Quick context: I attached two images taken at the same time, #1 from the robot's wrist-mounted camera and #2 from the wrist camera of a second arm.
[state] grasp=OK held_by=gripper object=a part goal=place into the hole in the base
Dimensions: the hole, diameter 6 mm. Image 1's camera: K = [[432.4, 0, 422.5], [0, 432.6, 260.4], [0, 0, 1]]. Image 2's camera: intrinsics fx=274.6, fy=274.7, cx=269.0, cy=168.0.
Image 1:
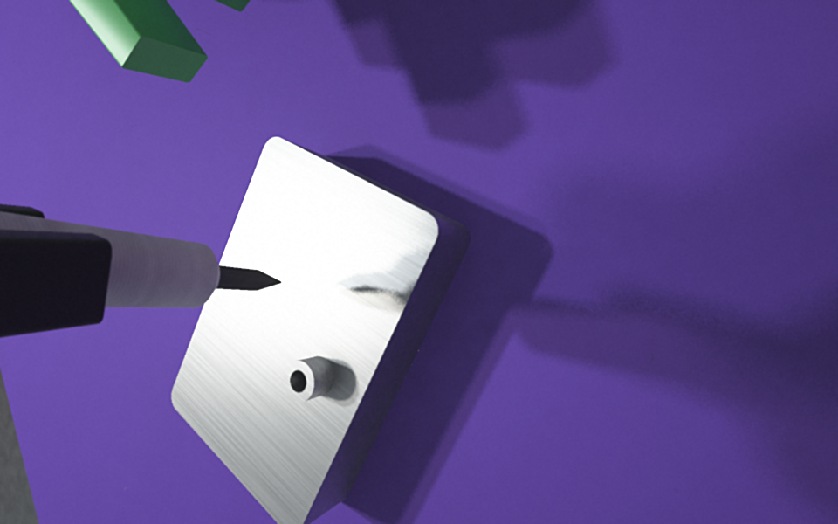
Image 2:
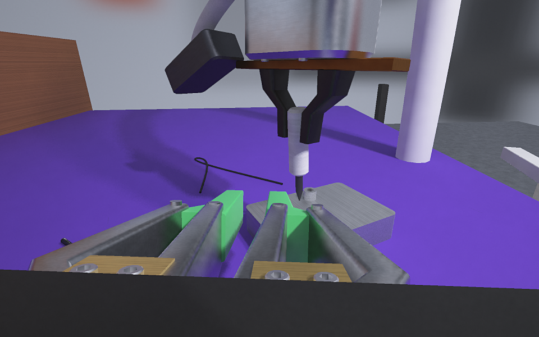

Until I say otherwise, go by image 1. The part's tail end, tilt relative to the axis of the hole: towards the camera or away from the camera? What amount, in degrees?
towards, 1.4°
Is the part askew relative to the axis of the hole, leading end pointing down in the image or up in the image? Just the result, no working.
down
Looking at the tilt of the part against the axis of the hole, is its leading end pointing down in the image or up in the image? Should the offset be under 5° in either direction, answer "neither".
neither
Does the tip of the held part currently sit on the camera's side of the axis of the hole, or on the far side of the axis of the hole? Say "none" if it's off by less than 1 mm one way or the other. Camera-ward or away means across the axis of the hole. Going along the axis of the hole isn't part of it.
none
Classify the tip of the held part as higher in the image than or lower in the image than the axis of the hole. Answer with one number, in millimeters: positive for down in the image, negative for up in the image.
-26.8
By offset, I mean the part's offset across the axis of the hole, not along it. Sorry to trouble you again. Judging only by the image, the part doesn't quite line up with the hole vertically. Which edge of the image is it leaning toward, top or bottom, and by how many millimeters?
Top, 26.8 mm
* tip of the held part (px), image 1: (281, 282)
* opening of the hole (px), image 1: (298, 381)
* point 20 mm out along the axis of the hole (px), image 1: (234, 398)
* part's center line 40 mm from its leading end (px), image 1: (123, 269)
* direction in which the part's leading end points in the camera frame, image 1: [0.45, 0.11, 0.89]
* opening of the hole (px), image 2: (309, 189)
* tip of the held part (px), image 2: (299, 200)
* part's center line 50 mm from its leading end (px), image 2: (298, 138)
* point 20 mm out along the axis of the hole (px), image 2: (310, 168)
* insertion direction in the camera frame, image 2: [0.01, 0.93, 0.36]
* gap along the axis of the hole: 2.6 mm
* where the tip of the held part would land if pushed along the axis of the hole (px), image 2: (299, 203)
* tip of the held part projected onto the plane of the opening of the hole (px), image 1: (288, 282)
